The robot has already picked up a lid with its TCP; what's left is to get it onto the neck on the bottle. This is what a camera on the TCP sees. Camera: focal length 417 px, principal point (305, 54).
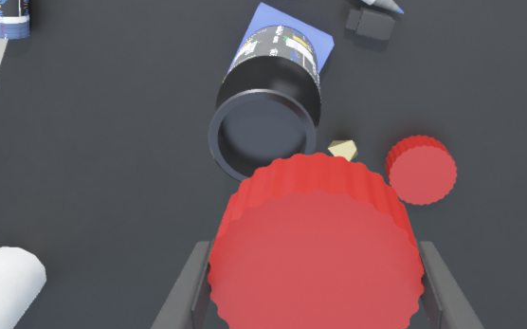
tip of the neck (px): (262, 140)
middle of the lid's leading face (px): (315, 236)
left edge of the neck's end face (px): (209, 136)
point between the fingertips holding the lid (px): (314, 253)
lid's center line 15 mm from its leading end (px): (314, 272)
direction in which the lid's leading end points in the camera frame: [0.03, -0.28, 0.96]
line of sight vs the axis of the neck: 28 degrees
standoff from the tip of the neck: 75.7 mm
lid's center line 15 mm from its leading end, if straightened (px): (316, 272)
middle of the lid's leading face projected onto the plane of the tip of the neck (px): (311, 130)
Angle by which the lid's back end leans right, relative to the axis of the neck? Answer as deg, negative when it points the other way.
-2
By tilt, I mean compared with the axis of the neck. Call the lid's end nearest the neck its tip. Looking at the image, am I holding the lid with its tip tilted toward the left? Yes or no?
No
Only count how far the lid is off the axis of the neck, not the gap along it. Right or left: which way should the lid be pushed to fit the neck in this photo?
It should be pushed to the left.
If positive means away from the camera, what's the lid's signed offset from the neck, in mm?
-8.0 mm
